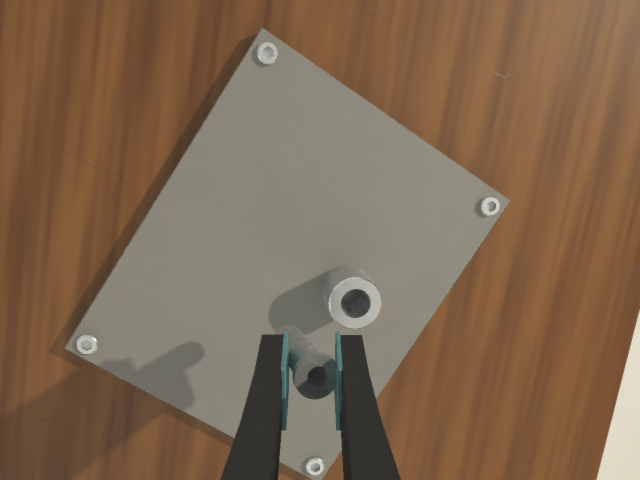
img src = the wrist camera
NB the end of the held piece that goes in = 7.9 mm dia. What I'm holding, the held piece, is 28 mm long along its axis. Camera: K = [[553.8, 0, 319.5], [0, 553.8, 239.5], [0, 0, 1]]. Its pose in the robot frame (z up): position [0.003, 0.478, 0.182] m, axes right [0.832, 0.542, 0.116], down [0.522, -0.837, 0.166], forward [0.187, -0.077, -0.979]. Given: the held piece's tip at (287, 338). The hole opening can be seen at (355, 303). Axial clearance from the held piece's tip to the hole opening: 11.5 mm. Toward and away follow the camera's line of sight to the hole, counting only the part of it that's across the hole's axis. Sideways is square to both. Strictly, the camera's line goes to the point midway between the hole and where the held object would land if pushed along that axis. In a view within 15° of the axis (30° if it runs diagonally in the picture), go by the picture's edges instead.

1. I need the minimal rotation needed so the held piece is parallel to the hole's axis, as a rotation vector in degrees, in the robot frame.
[7, -8, 0]
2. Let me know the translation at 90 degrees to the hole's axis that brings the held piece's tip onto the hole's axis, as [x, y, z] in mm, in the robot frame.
[14.4, 16.4, 0.0]
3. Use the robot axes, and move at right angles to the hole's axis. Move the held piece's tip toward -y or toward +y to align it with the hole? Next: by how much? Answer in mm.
+y, 16.4 mm
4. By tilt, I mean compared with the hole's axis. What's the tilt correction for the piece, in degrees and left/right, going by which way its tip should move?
10° right
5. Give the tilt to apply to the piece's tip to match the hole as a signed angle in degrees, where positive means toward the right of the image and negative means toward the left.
+10°
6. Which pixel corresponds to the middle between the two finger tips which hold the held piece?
(311, 360)
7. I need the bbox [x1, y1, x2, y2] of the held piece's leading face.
[273, 324, 301, 352]
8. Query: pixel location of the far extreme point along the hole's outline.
(360, 317)
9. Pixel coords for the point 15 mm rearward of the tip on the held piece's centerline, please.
(302, 357)
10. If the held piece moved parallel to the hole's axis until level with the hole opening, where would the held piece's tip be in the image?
(285, 325)
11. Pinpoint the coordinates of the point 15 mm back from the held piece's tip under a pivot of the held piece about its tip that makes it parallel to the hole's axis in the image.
(291, 359)
